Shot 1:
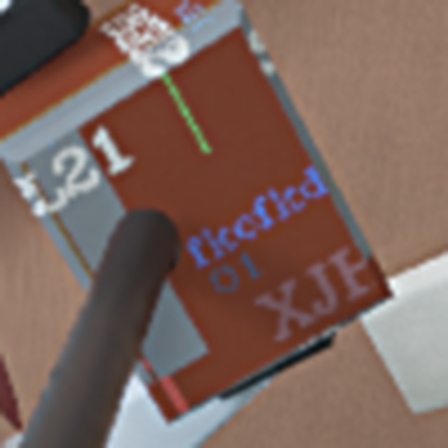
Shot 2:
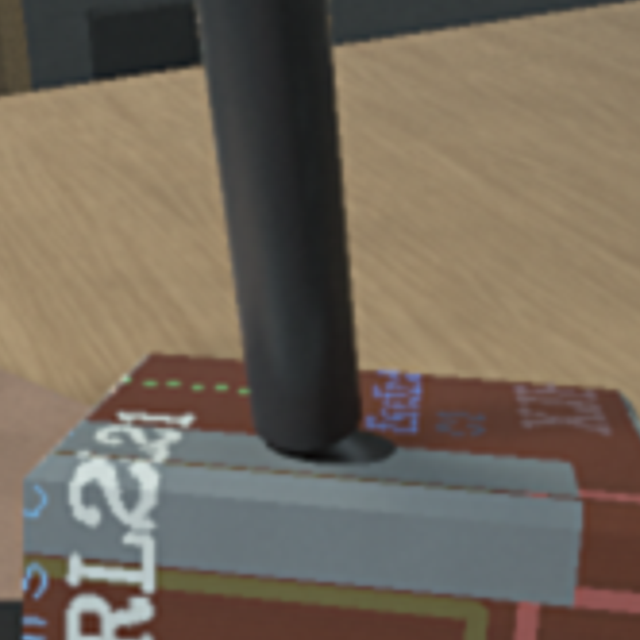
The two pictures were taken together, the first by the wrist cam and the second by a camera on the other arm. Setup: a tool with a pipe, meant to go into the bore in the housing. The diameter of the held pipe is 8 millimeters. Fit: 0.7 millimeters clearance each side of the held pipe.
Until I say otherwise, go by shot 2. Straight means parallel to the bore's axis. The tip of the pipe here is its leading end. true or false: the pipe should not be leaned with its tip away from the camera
true

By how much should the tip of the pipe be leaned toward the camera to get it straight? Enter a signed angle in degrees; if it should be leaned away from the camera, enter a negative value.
20°

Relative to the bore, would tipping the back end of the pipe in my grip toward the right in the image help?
Yes

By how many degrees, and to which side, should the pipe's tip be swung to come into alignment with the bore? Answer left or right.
7 degrees, left

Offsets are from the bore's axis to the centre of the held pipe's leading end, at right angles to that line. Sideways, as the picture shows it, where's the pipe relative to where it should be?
Too far left

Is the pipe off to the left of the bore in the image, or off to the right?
It's off to the left.

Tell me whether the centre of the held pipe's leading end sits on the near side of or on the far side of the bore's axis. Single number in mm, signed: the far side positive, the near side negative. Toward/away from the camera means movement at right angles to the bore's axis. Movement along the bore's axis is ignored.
1.2
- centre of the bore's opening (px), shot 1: (143, 249)
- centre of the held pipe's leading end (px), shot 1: (146, 237)
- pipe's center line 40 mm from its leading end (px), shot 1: (85, 389)
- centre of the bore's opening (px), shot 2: (330, 444)
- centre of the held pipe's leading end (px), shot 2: (307, 416)
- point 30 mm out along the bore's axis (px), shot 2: (356, 9)
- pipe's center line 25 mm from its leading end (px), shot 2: (271, 87)
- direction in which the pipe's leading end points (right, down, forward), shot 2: [0.10, 0.85, 0.52]
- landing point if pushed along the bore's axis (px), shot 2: (306, 437)
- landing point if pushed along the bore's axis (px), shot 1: (143, 233)

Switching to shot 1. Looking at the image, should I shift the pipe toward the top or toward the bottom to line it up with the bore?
Shift it toward the bottom of the image.

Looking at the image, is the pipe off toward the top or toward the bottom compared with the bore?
It's off toward the top of the image.
